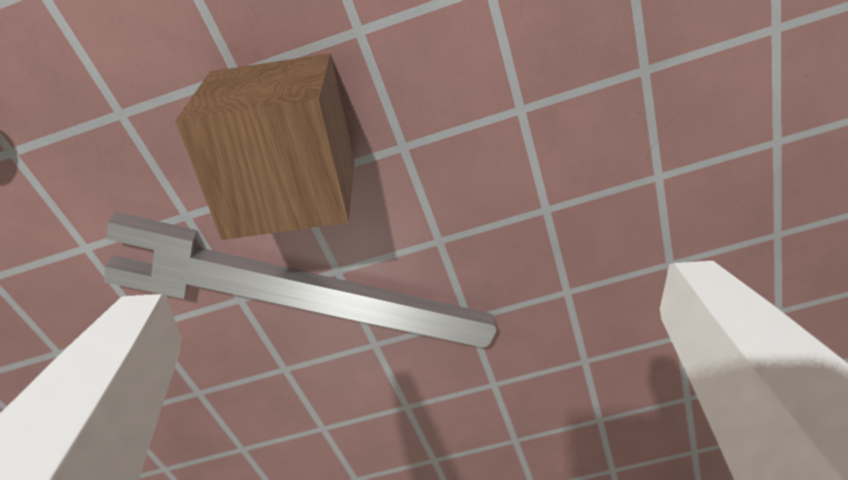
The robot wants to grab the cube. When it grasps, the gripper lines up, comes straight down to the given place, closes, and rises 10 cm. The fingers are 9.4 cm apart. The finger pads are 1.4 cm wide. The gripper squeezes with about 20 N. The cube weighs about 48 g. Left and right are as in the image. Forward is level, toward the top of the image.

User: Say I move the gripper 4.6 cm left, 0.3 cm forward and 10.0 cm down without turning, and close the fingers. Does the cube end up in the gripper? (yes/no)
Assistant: yes

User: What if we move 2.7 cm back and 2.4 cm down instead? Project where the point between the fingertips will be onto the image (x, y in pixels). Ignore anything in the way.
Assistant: (417, 324)
